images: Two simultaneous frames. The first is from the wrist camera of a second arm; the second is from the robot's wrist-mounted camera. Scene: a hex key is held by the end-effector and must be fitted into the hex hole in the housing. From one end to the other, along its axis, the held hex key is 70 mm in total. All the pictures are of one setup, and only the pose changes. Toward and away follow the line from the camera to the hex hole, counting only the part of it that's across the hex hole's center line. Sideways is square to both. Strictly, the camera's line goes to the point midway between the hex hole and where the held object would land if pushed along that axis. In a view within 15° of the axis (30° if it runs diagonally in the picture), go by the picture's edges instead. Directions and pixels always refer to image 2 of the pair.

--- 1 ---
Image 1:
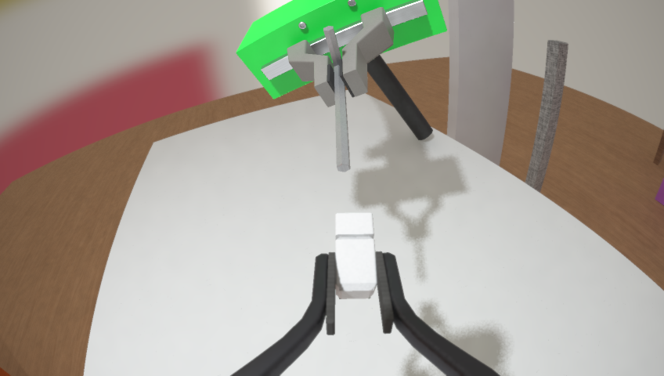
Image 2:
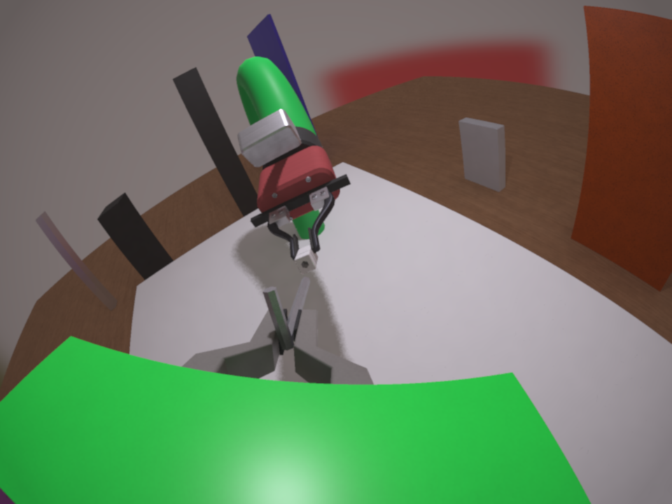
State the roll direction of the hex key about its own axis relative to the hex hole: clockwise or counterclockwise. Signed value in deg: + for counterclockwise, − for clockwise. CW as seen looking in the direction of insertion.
-12
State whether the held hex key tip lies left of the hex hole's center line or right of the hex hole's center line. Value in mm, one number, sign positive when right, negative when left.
3
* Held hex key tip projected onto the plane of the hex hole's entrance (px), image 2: (309,265)
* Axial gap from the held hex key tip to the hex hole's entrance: 24 mm

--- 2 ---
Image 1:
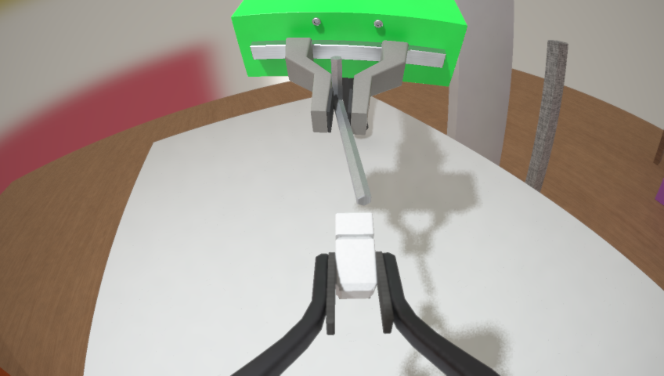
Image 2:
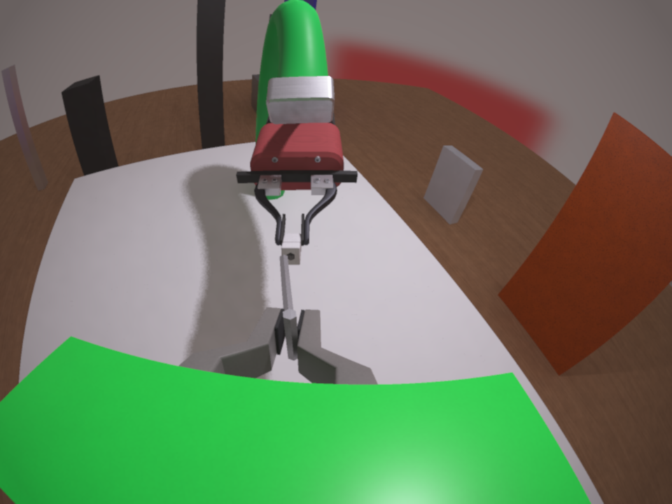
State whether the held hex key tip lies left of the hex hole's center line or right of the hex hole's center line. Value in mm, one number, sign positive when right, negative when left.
-4
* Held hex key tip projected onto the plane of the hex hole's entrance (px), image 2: (284,253)
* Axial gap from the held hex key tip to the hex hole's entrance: 6 mm

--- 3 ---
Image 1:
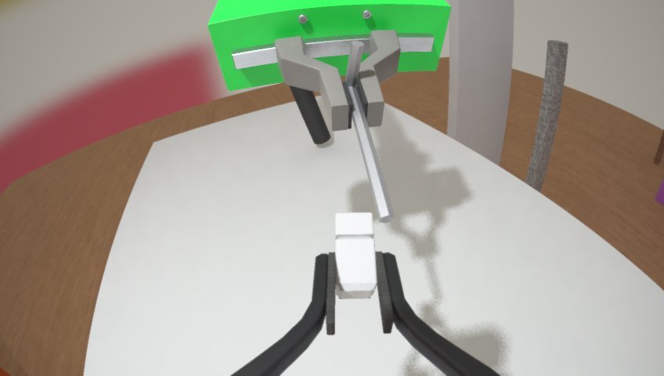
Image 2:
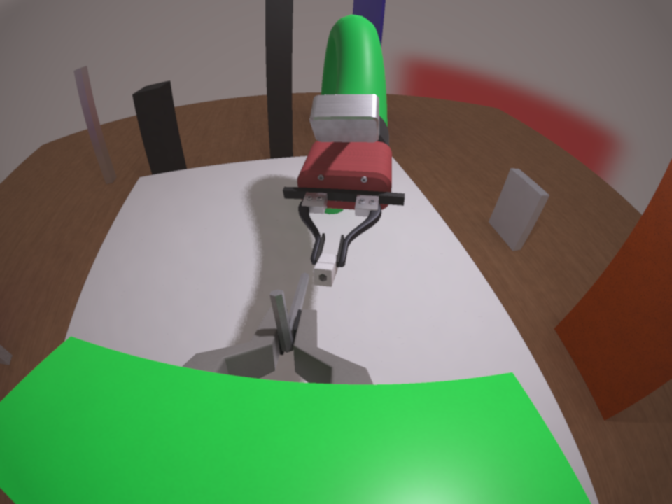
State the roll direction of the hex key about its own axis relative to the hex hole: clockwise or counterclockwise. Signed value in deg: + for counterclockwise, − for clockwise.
7
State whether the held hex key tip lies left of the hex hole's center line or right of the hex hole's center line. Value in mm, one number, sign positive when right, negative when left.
-10
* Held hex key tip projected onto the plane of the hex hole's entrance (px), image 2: (305,275)
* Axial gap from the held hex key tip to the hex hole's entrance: 1 mm

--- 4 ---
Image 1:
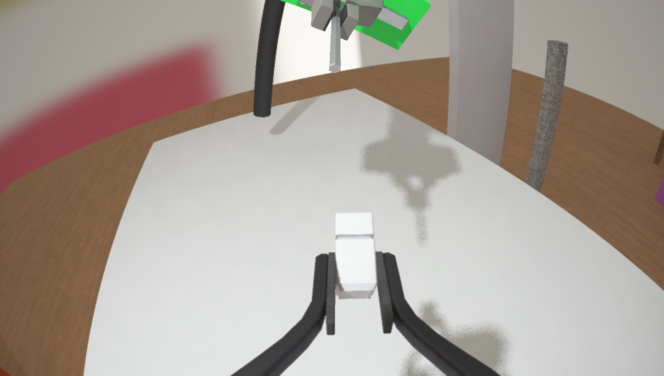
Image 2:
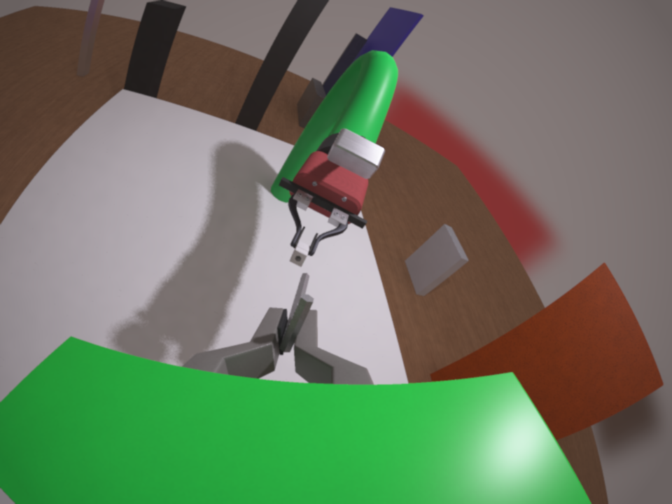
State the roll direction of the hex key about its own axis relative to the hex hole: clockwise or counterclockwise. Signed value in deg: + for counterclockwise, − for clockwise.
5
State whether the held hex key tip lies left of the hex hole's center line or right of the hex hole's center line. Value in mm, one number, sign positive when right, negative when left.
9
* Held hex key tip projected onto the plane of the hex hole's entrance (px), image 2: (314,242)
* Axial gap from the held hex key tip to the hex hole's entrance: 60 mm
